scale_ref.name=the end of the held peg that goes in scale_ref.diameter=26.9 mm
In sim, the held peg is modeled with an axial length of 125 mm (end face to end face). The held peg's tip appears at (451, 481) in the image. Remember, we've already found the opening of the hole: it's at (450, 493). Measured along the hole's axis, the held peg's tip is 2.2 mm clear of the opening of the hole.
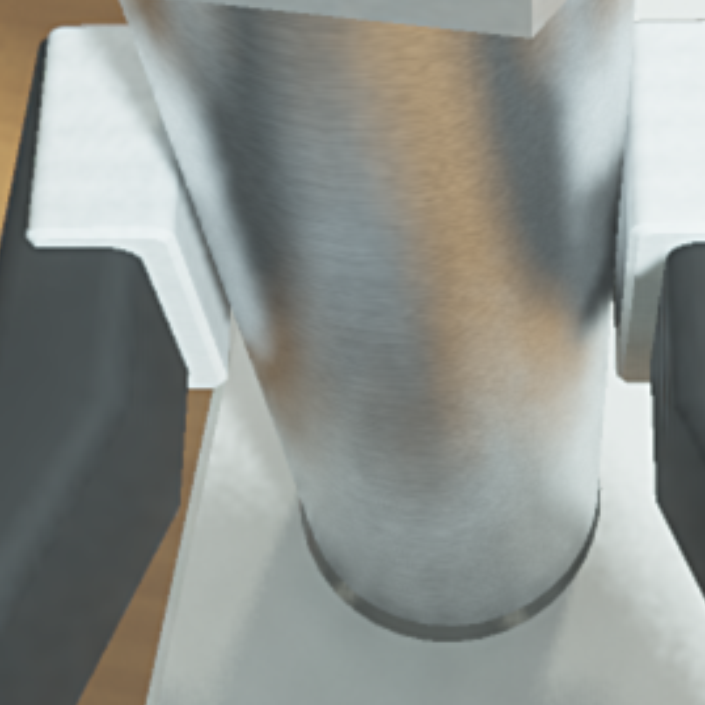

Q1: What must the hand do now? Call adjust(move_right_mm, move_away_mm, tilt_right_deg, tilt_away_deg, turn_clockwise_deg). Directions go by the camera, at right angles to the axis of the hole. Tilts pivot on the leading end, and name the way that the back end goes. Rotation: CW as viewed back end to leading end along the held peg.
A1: adjust(-0.2, -0.4, 0, 0, 0)
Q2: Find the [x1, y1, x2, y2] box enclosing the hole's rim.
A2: [300, 353, 600, 642]
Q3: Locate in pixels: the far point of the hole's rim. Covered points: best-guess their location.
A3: (434, 355)
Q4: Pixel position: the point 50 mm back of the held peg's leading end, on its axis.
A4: (420, 254)
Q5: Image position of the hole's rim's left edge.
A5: (300, 511)
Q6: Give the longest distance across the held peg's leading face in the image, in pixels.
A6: 293 px
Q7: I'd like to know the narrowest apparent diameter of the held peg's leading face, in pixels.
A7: 278 px
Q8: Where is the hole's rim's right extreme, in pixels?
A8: (599, 475)
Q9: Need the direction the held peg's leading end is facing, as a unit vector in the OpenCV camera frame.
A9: [0.03, 0.42, 0.91]
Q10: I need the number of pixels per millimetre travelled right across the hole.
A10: 10.8
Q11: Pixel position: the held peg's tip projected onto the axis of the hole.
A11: (449, 485)
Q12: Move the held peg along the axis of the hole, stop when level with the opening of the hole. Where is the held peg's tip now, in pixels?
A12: (452, 488)
